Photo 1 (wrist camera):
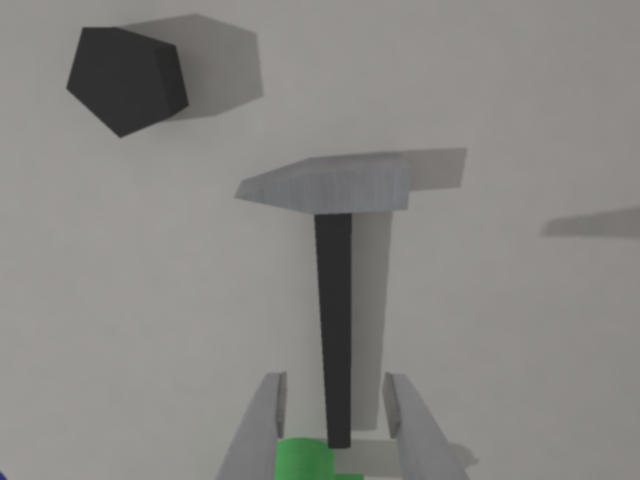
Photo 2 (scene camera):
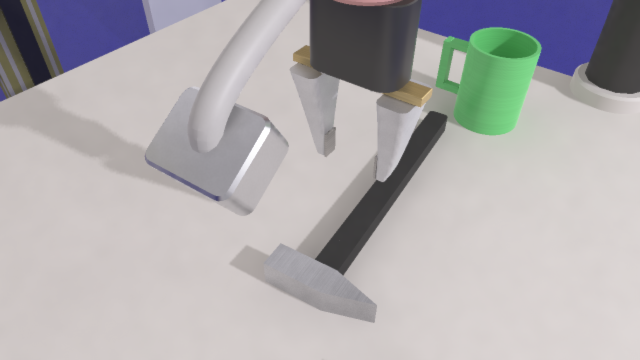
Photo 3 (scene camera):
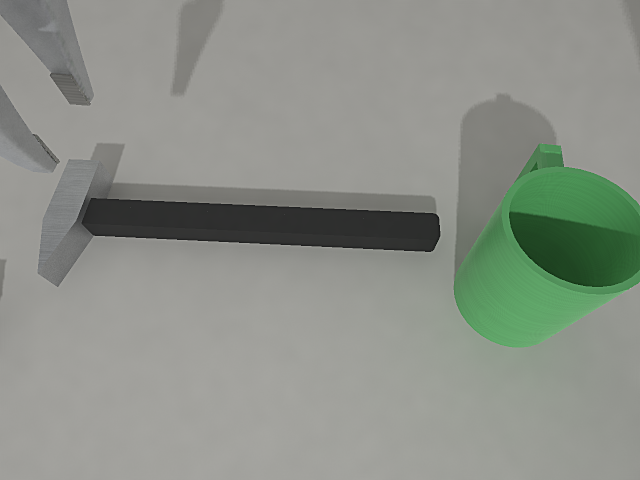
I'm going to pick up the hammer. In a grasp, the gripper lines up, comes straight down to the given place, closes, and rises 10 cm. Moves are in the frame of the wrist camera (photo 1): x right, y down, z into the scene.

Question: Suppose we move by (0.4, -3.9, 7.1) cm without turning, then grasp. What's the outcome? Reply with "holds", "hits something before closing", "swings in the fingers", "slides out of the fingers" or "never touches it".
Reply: never touches it

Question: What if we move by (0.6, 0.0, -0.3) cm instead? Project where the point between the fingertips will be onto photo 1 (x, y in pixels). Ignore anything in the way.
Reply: (350, 383)

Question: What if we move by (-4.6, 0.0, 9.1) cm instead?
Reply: (259, 324)

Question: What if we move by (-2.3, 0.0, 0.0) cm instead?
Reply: (277, 380)
